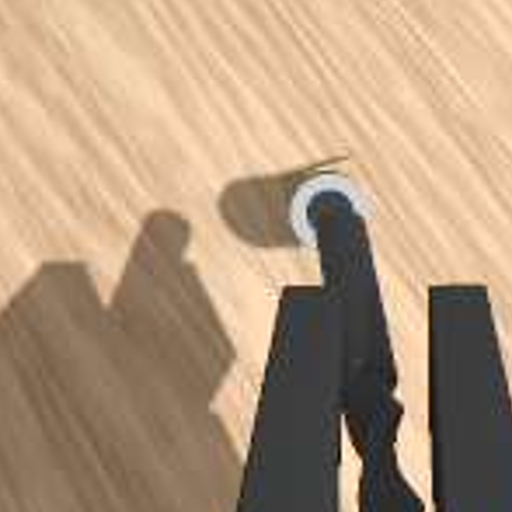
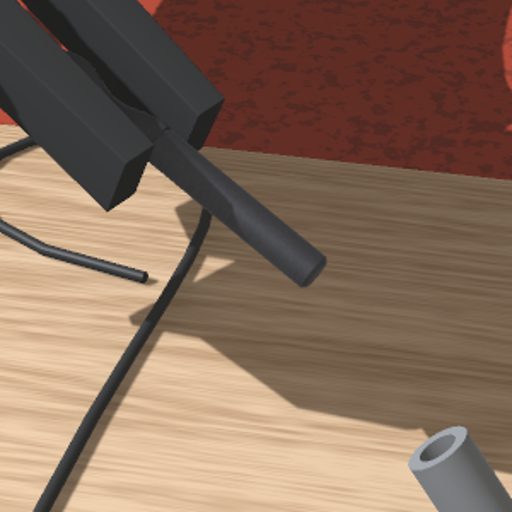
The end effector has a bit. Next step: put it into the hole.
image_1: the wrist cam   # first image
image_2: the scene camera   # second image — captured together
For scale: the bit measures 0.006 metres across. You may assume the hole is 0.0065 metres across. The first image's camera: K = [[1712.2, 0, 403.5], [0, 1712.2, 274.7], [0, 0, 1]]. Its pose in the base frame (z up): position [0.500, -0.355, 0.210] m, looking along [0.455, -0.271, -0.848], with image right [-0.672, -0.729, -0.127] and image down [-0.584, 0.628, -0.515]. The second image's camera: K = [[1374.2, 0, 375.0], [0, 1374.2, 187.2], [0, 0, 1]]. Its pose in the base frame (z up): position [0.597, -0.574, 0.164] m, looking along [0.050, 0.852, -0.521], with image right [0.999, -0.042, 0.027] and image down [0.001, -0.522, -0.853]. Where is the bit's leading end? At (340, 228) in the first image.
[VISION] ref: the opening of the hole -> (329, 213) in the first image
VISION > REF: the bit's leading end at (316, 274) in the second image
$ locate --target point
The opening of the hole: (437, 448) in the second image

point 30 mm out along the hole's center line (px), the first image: (332, 226)
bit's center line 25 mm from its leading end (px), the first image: (362, 347)
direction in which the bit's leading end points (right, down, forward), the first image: [-0.12, -0.51, 0.85]
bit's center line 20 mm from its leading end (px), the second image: (214, 191)
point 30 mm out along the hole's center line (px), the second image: (332, 290)
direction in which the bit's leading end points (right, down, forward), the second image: [0.77, 0.62, -0.12]
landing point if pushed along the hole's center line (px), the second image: (433, 451)
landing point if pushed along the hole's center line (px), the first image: (336, 213)
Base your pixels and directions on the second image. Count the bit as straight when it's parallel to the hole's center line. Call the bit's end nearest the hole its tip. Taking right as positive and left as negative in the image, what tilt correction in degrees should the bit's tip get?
-17°
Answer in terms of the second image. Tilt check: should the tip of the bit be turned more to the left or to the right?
left
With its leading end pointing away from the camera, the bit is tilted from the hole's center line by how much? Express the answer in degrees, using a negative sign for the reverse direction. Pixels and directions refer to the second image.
-20
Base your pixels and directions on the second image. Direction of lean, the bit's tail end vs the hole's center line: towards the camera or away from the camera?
away
